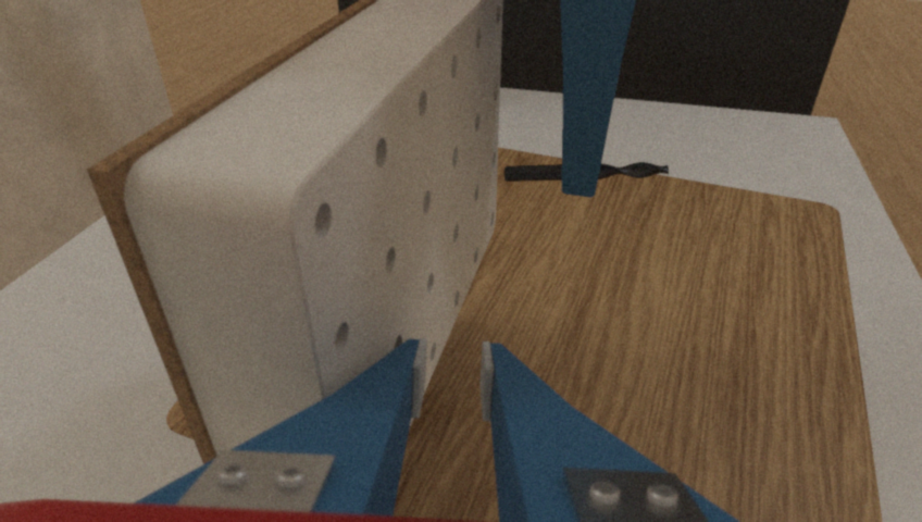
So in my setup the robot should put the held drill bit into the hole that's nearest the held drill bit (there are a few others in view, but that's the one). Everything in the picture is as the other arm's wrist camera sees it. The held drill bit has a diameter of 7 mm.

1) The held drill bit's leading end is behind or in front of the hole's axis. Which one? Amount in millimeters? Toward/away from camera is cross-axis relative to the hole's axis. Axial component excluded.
Hard to tell from this view: somewhere between 11.0 mm in front and 0.0 mm. A closer look or another angle would help.
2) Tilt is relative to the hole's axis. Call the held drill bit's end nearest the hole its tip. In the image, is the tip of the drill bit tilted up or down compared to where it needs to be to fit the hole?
down
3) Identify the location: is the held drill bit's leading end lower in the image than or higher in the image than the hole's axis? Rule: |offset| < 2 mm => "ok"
Lower
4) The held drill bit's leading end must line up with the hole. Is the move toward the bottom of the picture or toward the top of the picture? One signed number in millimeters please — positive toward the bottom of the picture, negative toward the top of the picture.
-5.6
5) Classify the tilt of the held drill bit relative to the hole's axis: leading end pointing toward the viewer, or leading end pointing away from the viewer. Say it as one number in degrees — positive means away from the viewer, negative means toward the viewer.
-3
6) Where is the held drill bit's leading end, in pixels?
(504, 173)
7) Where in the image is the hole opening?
(494, 159)
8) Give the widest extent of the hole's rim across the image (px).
16
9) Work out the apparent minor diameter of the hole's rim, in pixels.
3
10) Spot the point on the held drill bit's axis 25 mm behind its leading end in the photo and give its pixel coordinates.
(561, 172)
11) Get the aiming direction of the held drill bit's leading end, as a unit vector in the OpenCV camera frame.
[-0.98, 0.00, 0.19]
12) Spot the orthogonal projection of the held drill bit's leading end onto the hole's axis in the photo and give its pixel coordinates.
(507, 161)
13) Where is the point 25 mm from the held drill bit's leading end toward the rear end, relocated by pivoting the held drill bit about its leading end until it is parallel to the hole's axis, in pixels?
(560, 180)
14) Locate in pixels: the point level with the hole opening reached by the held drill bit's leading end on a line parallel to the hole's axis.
(491, 172)
